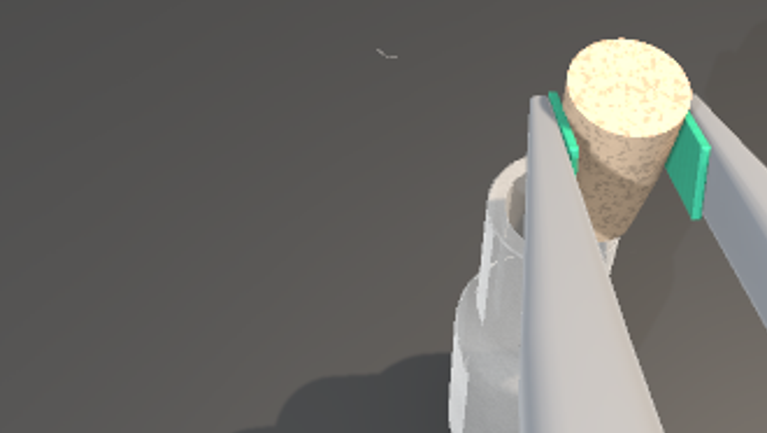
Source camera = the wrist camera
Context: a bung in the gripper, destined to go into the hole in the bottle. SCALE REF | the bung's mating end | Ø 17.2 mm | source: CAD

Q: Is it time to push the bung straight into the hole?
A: No. Tilt the bung's rear end 2 degrees left, pivoting on its lower end. Shift the bung 0.0063 m left and 0.0029 m away from the camera. Then push it straight in.
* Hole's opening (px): (554, 207)
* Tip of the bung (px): (592, 206)
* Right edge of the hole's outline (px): (604, 219)
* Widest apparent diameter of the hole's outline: 101 px
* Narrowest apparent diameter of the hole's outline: 82 px
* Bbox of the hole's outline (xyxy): [505, 167, 604, 251]
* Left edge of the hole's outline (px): (506, 196)
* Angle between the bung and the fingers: 64 degrees
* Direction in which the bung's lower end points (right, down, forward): [-0.01, 0.67, 0.74]
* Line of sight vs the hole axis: 34 degrees

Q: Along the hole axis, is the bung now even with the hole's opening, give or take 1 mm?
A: No
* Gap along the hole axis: 0.0075 m
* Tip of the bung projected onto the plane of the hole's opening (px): (587, 230)
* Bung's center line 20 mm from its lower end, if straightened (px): (609, 135)
